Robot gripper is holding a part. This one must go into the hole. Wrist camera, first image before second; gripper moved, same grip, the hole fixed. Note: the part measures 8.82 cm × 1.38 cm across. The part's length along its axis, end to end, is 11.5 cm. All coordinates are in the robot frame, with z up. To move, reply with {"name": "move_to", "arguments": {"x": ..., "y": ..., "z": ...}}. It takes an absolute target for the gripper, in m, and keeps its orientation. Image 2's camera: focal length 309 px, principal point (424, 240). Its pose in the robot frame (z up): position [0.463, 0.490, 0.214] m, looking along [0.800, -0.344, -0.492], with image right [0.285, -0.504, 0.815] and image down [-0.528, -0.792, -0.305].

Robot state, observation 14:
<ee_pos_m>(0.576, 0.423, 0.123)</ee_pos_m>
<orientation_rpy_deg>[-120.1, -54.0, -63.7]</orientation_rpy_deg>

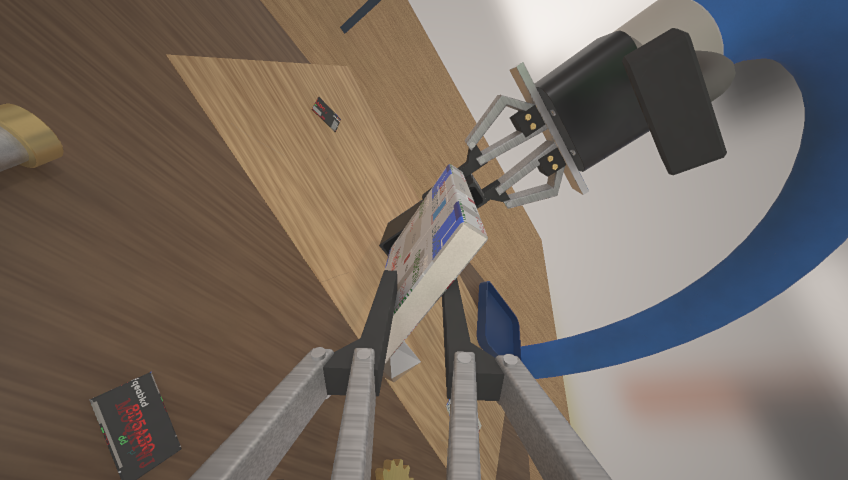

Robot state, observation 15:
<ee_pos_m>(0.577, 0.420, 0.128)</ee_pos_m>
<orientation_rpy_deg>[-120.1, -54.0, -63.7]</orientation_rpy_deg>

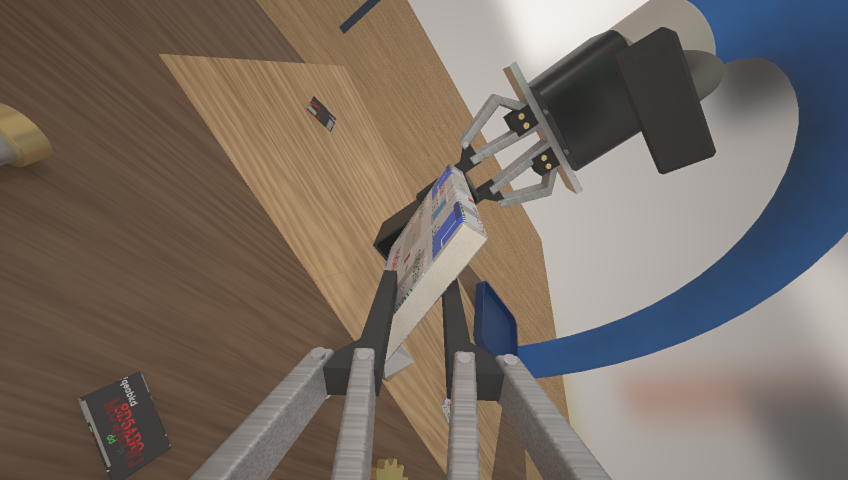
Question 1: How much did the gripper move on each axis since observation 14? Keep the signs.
(0.001, -0.003, 0.005)

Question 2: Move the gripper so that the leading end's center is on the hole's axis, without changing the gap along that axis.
{"name": "move_to", "arguments": {"x": 0.576, "y": 0.413, "z": 0.124}}
